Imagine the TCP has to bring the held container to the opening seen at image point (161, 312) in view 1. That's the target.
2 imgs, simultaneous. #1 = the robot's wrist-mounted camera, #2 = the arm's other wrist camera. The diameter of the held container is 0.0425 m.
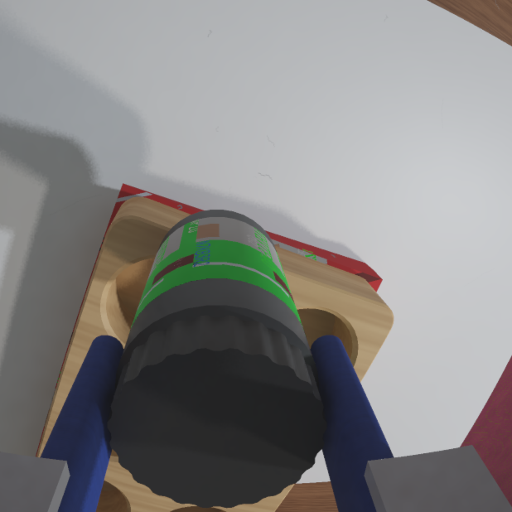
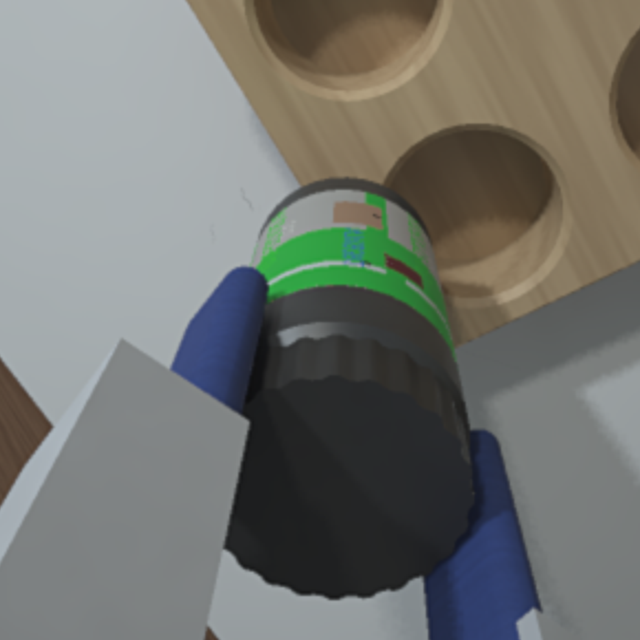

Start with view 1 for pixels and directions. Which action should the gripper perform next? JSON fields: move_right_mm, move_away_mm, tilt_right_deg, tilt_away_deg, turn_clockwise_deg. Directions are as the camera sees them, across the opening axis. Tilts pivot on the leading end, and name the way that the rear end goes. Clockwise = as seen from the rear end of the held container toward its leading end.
{"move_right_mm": -20.2, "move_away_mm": 24.5, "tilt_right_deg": 3, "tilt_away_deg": 0, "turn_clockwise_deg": 0}
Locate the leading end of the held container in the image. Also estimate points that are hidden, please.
(217, 267)
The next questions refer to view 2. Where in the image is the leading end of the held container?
(344, 259)
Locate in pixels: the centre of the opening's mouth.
(472, 219)
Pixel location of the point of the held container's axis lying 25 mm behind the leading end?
(342, 304)
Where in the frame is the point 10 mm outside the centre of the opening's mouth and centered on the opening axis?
(476, 232)
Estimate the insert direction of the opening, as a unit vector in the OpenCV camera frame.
[0.11, -0.37, 0.92]
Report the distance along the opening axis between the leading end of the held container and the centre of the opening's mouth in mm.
13.1 mm
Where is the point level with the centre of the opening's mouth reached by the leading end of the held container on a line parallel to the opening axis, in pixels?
(346, 240)
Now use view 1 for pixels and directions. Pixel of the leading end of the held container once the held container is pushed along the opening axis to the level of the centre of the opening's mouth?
(215, 254)
